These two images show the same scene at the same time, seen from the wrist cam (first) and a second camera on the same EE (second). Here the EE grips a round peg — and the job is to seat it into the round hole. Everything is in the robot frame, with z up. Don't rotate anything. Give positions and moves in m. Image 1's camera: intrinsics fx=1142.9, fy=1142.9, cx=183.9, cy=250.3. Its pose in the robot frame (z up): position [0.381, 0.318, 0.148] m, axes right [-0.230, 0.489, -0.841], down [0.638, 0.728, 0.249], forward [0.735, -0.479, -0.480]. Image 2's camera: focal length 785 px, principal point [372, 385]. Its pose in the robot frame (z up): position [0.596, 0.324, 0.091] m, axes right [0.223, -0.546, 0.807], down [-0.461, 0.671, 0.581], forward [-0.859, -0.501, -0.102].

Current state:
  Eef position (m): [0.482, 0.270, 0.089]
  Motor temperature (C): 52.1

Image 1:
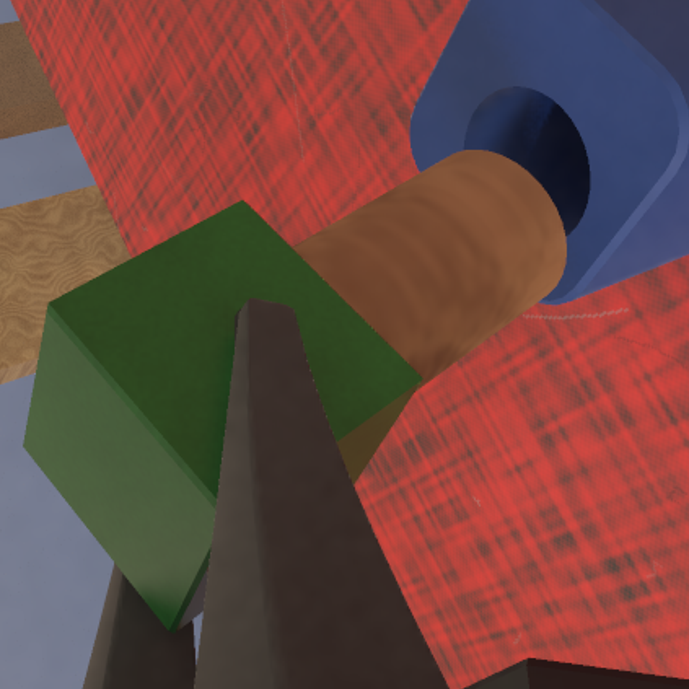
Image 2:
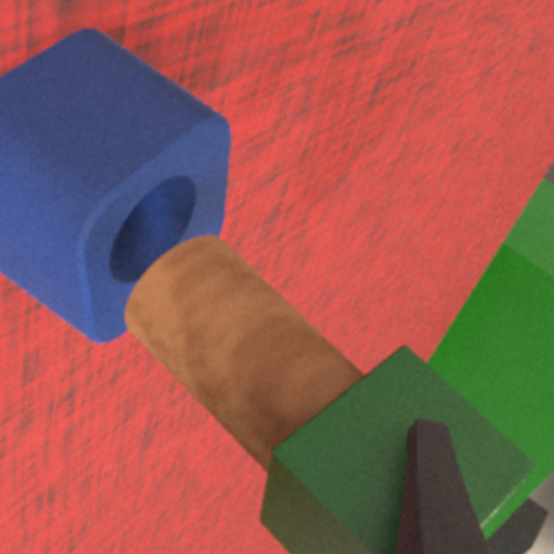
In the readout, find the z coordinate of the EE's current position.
0.089

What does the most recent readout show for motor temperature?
52.1 C

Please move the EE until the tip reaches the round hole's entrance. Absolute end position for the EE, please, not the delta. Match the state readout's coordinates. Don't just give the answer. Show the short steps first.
Now at [0.482, 0.270, 0.089]
Move by [-0.001, -0.007, -0.011]
x: 0.482 - 0.001 = 0.481
y: 0.270 - 0.007 = 0.263
z: 0.089 - 0.011 = 0.078
Answer: [0.481, 0.263, 0.078]
